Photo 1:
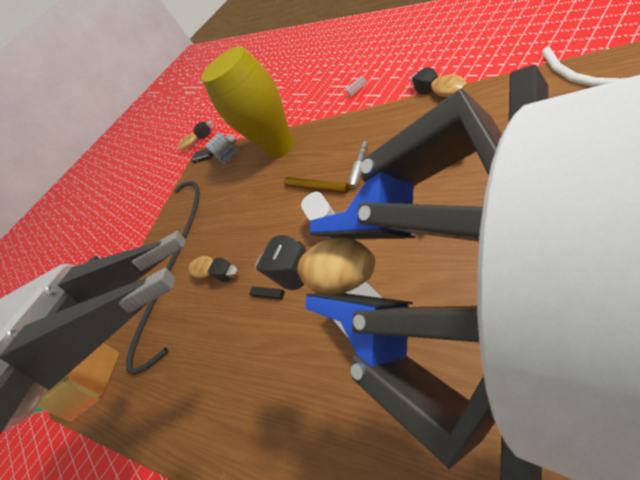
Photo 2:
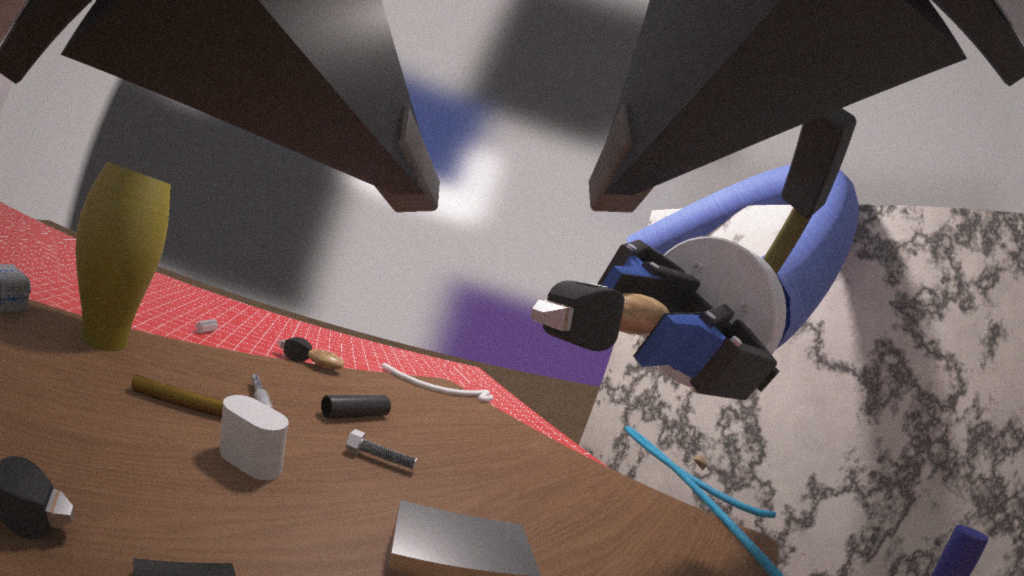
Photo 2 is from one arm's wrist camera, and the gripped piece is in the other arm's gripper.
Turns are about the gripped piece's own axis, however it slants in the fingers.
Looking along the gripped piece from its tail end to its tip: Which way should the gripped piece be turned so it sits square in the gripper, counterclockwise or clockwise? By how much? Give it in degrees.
counterclockwise, 27°

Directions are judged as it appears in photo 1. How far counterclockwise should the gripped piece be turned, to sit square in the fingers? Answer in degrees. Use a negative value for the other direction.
27

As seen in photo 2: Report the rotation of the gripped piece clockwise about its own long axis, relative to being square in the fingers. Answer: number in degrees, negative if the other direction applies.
-27

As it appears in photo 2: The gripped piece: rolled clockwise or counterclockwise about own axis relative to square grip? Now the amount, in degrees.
counterclockwise, 27°
